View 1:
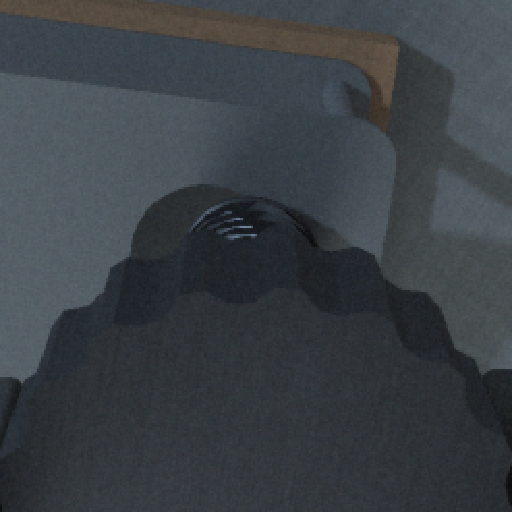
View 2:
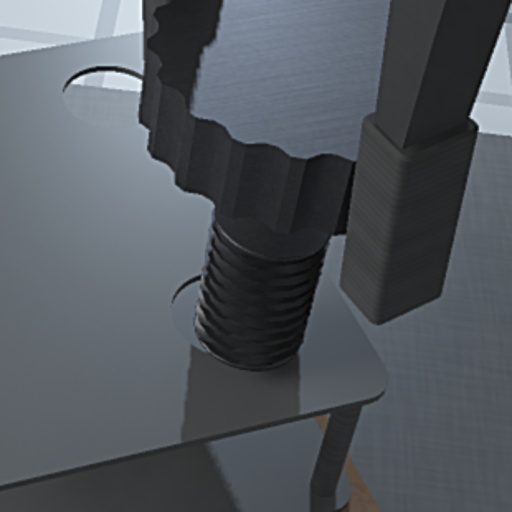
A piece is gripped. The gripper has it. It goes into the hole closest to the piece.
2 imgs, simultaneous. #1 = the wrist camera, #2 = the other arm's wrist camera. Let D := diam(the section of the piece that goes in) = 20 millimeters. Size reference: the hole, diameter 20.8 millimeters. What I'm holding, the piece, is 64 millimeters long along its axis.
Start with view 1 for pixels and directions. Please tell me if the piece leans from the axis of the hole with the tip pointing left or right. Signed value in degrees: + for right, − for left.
0
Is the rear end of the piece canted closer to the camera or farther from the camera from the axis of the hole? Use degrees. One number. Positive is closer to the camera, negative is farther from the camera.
0
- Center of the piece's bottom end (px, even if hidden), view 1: (249, 262)
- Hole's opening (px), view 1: (204, 257)
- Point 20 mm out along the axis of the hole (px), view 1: (200, 320)
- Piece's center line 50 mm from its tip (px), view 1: (253, 461)
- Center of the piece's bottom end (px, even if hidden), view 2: (247, 330)
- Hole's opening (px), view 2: (228, 313)
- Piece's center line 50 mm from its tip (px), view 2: (293, 121)
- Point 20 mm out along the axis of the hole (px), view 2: (243, 237)
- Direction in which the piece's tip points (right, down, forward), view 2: [-0.02, 0.74, 0.67]
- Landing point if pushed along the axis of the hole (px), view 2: (246, 337)
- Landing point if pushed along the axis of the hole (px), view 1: (249, 256)
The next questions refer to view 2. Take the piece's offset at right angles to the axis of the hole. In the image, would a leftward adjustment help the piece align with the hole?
Yes
